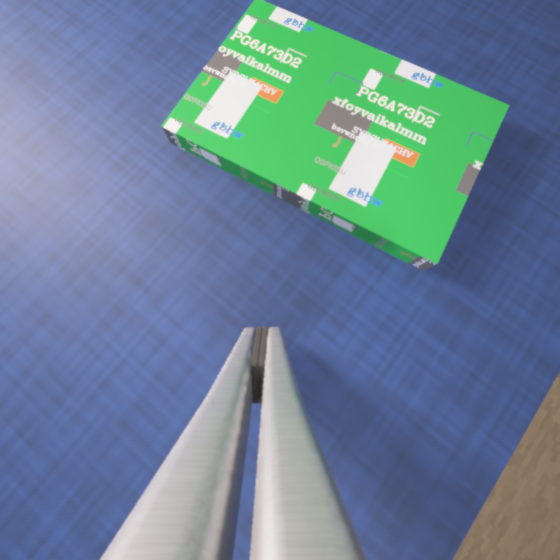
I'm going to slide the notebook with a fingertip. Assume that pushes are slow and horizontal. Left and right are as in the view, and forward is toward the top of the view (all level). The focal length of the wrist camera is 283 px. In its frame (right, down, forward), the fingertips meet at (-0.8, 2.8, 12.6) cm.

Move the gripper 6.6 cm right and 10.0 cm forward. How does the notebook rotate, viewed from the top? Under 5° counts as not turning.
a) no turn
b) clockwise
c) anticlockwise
c

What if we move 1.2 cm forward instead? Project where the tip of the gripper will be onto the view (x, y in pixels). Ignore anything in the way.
(263, 315)

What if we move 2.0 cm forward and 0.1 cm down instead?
(264, 297)
